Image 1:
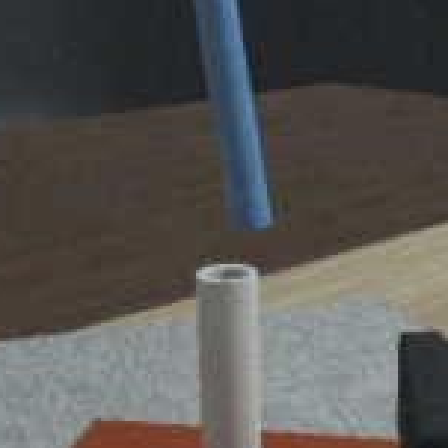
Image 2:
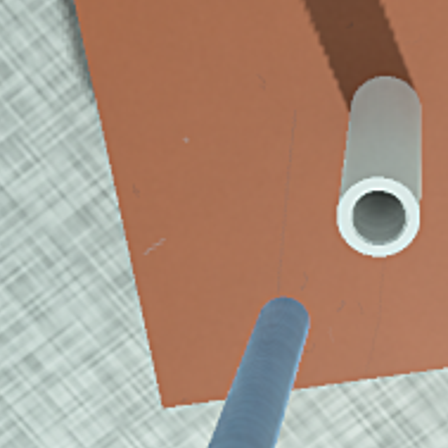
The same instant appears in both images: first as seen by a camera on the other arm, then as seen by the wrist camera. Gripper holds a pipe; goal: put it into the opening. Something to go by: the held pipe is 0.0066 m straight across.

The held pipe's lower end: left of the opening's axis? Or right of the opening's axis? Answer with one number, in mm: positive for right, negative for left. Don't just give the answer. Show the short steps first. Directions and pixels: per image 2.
Tip at [283, 322], opening at [378, 217]
Gap along the axis ≈ 12.5 mm
Pushed straight in, it lands at [290, 287]
Its miss has a component of 79.2 px left
Scale that way ≈ 7.5 px/mm
Offset = 79.2 / 7.5 = 10.6 mm
So: -10.6
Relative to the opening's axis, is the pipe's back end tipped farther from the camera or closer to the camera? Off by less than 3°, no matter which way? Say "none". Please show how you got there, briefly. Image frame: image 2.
If it were straight, the pipe would be seen about 22° from end-on
It's seen about 15° from end-on
Its back end leans 22 - 15 = 7° closer to the camera, so its tip points farther from the camera
So: Closer
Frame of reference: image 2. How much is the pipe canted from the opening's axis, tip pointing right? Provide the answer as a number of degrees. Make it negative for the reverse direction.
2
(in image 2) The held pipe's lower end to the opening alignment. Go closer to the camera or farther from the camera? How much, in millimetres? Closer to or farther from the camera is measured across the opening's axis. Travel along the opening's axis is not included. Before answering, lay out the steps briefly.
Image 2: tip at [283, 322], opening at [378, 217]
Image 1: tip at [251, 225], opening at [226, 273]
Let g be the gap along the axis, d the offset away from image 2's camera, and s the offset to the right in image 2
s ≈ -10.6 mm
In image 2 it looks 14.2 mm out along the axis: 0.33 g + 0.94 d + 0.06 s = 14.2
In image 1 it looks 7.5 mm out along the axis: 0.96 g - 0.15 d + 0.25 s = 7.5
Solving: g = 12.4 mm, d = 11.4 mm
So: Closer, 11.4 mm
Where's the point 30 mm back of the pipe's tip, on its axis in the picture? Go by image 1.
[221, 42]
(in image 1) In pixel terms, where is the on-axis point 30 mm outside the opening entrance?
[222, 106]
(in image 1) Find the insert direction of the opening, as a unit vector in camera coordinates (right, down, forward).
[0.01, 0.98, 0.20]
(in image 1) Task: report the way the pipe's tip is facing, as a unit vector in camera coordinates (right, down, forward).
[0.15, 0.98, 0.16]
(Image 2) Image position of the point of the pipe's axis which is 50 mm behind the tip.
[245, 436]
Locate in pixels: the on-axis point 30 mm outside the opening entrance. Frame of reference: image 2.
[372, 299]
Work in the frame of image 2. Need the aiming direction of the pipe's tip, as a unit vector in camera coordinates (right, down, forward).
[0.01, -0.21, 0.98]
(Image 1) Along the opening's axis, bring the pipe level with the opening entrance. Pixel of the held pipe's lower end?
[253, 299]
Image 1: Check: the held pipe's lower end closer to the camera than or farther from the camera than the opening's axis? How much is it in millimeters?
Closer, 14.9 mm
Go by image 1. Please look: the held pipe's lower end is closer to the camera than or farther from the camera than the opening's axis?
Closer
